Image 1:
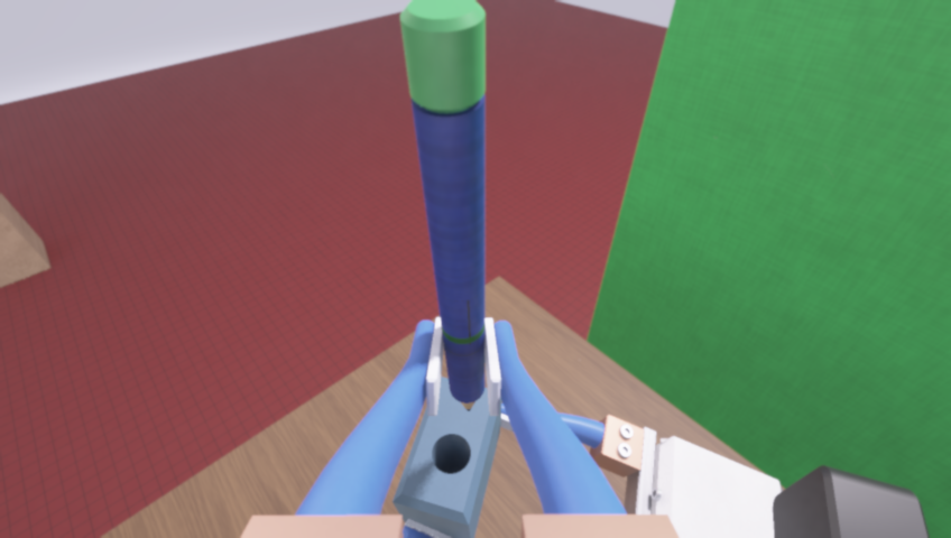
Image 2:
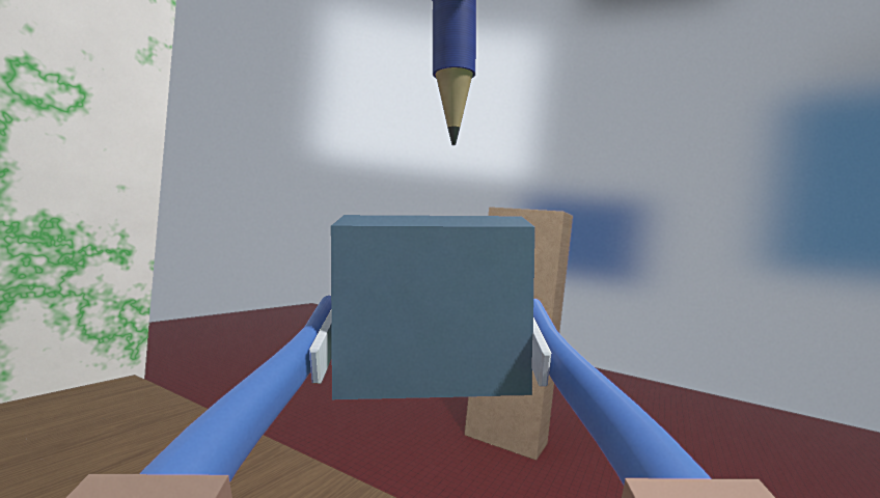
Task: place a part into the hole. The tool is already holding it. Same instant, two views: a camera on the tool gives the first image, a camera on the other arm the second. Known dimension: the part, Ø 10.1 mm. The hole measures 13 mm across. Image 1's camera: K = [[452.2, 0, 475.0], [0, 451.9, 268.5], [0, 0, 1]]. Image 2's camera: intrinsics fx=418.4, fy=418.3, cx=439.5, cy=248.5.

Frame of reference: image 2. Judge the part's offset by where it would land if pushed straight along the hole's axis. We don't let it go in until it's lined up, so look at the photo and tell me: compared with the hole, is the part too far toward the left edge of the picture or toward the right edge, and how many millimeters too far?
Toward the right edge, 9.1 mm

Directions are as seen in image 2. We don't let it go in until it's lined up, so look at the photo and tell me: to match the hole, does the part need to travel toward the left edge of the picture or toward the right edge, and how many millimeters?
Toward the left edge, 9.1 mm

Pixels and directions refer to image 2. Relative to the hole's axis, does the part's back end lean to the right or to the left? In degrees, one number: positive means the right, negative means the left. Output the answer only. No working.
-0.1

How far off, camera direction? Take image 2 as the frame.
3.4 mm too close to the camera.
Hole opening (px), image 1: [451, 453]
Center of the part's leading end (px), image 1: [468, 409]
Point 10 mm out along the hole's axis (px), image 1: [449, 442]
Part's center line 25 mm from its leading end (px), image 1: [466, 371]
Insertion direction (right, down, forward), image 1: [0.02, 0.65, 0.76]
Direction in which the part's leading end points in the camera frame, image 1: [0.02, 0.65, 0.76]
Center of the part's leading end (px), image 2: [453, 145]
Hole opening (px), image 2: [415, 216]
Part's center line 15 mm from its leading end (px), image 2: [454, 79]
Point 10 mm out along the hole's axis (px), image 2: [415, 175]
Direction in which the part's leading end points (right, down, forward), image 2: [0.00, 1.00, 0.06]
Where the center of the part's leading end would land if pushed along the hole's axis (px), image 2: [453, 216]
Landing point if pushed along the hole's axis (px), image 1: [470, 430]
